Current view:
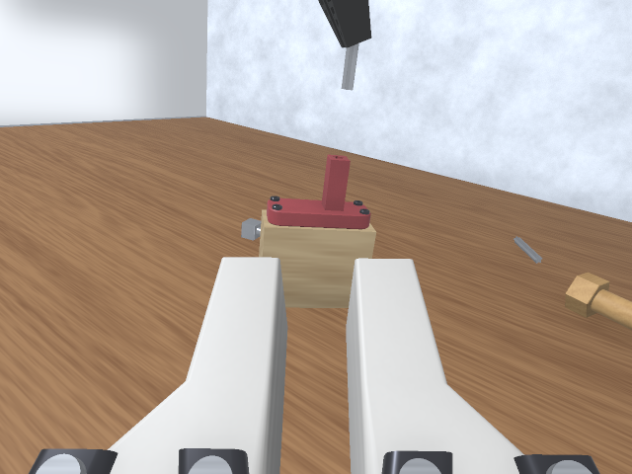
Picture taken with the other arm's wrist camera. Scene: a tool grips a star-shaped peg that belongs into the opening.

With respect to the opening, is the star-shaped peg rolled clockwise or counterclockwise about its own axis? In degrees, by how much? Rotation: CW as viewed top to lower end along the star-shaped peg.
Unclear from this view: somewhere between 5° clockwise and 34° counterclockwise. I'd look again from closer, or from another side.
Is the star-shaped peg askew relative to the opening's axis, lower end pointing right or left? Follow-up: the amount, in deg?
0°
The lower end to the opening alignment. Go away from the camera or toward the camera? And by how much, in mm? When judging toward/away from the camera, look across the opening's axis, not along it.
Can't tell exactly from this view: somewhere between 9.0 mm toward and 5.0 mm away. I'd look again from closer, or from another side.
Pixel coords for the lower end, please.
[347, 89]
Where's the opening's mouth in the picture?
[338, 157]
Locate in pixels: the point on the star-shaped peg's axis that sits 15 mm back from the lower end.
[350, 64]
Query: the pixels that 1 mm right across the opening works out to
1.5
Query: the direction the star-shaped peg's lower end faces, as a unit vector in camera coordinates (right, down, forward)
[-0.11, 0.92, 0.38]
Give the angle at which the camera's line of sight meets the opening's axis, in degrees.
78°
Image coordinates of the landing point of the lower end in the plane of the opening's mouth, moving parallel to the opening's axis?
[338, 157]
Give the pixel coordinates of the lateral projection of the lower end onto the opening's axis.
[347, 89]
